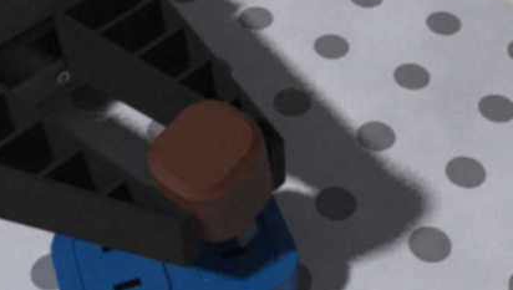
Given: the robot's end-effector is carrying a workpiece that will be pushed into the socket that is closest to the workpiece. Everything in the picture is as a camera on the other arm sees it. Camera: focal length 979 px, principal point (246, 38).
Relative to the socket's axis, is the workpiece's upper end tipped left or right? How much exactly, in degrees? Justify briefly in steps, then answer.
Bottom at (230, 225)
30 mm back along its center line: (212, 169)
If it were straight, that would be at (228, 154)
The difference has a component of 17.0 px left
At about 4.06 px/mm, that's 17.0 / 4.06 = 4.2 mm
Its upper end leans asin(4.2 / 30) = 8° that way, so its bottom points right
Final answer: Left, 8°
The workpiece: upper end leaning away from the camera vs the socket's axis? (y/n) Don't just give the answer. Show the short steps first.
If it were straight, the workpiece would be seen about 35° from end-on
It's seen about 28° from end-on
Its upper end leans 35 - 28 = 7° toward the camera, so its bottom points away from the camera
Final answer: No
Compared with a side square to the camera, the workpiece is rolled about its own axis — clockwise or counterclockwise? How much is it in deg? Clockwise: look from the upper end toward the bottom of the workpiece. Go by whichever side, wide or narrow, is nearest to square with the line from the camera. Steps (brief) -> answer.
Across its bottom, its midline runs from (223, 233) to (238, 217)
Square to the camera, that would run from (219, 229) to (241, 221)
So it's rolled about 32° counterclockwise
Final answer: Counterclockwise, 32°
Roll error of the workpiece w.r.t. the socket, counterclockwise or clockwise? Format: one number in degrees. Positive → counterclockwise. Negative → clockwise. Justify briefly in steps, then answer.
Across its bottom, its midline runs from (223, 233) to (238, 217)
Matched to the socket, that would run from (219, 229) to (241, 221)
So it's rolled about 29° counterclockwise
Final answer: 29
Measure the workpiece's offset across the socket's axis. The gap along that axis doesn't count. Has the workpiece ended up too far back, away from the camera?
Yes
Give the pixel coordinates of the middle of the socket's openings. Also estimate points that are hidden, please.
(226, 233)
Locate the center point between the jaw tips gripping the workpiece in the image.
(236, 202)
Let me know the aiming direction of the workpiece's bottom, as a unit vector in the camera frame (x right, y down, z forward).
[0.14, 0.61, 0.78]
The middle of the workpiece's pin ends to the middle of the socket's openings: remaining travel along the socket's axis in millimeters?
1.6 mm
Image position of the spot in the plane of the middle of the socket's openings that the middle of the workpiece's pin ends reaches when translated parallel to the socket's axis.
(230, 229)
